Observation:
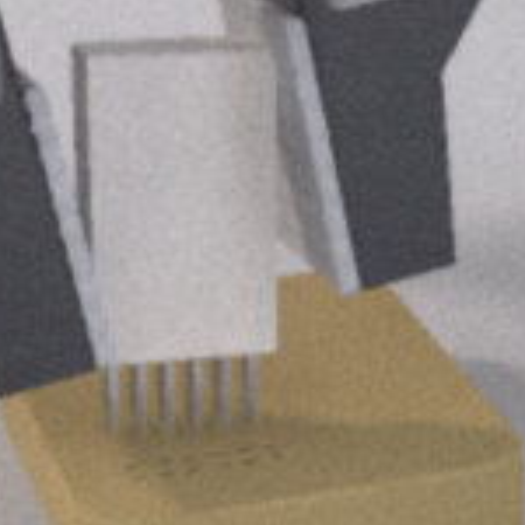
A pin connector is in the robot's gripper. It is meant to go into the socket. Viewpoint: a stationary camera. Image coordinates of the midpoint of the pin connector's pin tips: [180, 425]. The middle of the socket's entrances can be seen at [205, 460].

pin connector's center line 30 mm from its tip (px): [174, 86]
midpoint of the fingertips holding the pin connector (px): [197, 296]
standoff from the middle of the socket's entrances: 0.8 mm
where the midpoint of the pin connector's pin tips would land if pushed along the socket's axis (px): [181, 433]

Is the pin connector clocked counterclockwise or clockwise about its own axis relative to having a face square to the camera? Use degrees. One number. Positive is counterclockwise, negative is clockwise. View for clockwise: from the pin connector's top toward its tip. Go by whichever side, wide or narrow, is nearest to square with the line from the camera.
14

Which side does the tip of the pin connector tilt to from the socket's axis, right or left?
left

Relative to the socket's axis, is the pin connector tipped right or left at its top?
right

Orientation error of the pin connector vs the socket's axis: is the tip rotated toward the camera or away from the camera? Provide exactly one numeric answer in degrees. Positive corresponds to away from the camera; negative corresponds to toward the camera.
-3

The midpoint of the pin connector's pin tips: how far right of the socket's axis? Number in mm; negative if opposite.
-1.9

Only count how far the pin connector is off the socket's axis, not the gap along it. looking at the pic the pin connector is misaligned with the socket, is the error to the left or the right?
to the left

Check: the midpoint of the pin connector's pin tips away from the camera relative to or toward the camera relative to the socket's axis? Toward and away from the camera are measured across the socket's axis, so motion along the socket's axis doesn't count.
away

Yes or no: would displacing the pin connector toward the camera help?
Yes
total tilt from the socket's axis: 5°
